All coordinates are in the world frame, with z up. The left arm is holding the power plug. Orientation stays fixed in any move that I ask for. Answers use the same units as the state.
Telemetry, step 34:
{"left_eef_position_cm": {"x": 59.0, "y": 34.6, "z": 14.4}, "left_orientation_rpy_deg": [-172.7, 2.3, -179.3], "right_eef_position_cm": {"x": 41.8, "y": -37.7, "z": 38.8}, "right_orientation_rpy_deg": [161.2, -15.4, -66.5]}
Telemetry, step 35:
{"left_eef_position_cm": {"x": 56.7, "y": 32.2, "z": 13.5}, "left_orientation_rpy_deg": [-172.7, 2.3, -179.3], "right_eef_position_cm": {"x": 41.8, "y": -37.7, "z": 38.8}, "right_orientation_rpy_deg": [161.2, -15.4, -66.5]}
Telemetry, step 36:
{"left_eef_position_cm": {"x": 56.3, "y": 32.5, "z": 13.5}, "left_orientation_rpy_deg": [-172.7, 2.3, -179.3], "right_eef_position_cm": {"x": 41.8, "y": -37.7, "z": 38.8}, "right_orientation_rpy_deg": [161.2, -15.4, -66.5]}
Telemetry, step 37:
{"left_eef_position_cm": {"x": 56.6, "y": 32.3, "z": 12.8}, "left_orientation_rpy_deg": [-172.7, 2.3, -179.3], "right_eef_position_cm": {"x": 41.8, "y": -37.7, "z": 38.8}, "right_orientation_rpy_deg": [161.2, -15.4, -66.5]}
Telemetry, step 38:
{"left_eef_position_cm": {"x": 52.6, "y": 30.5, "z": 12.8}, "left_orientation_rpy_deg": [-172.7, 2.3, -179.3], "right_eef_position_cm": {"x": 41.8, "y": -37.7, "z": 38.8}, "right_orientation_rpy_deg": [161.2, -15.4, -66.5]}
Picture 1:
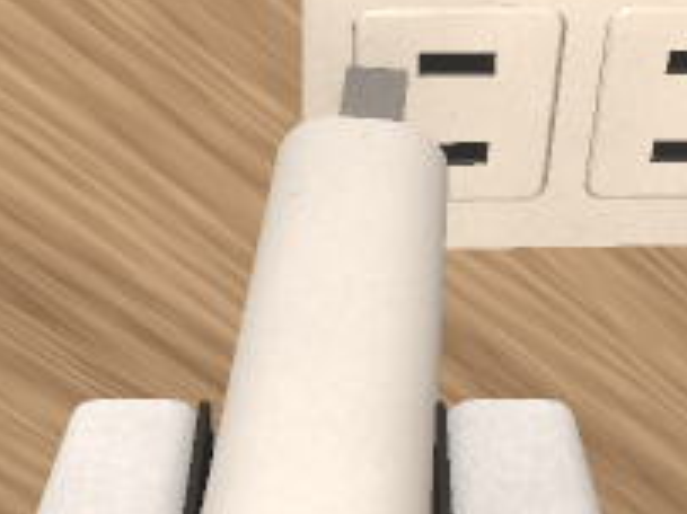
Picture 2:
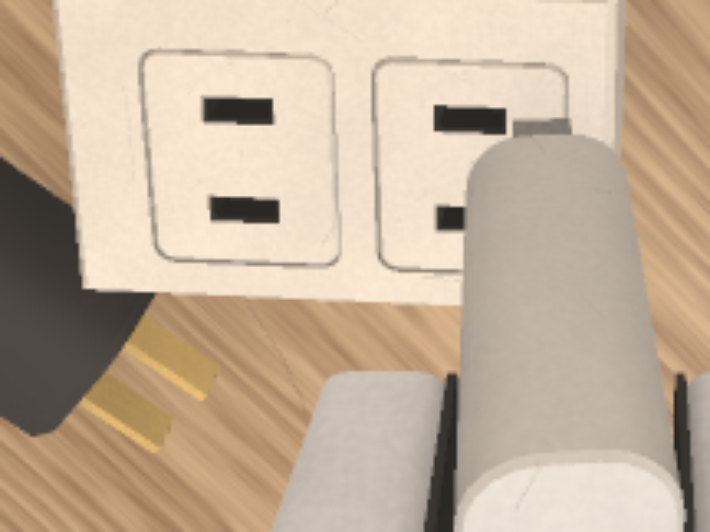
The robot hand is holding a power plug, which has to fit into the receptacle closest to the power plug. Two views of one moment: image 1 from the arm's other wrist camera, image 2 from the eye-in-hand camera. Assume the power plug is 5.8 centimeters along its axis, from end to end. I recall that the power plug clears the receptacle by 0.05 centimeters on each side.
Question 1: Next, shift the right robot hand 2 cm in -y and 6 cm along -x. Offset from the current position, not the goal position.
{"x": -6.0, "y": -2.0, "z": 0.0}
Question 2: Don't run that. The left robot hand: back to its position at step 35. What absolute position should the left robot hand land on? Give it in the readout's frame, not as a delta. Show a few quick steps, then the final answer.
Now at {"x": 52.6, "y": 30.5, "z": 12.8}
Move by {"x": 4.1, "y": 1.7, "z": 0.7}
x: 52.6 + 4.1 = 56.7
y: 30.5 + 1.7 = 32.2
z: 12.8 + 0.7 = 13.5
So: {"x": 56.7, "y": 32.2, "z": 13.5}
